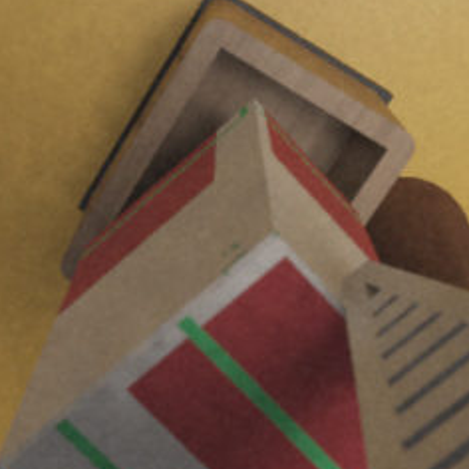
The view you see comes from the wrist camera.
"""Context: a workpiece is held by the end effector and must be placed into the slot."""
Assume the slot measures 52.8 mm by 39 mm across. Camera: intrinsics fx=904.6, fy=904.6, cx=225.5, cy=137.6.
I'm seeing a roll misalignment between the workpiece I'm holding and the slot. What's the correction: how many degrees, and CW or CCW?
16° CCW

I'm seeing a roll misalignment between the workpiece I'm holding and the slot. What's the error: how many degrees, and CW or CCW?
16° CW

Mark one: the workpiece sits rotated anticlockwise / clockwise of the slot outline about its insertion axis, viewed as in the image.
clockwise

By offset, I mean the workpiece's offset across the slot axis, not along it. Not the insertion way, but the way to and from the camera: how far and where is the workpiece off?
3.6 mm too far from the camera

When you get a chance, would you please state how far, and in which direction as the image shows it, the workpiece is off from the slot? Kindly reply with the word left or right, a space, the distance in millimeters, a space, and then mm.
left 2.7 mm

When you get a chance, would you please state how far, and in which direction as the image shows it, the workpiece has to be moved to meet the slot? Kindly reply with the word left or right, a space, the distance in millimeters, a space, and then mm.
right 2.7 mm
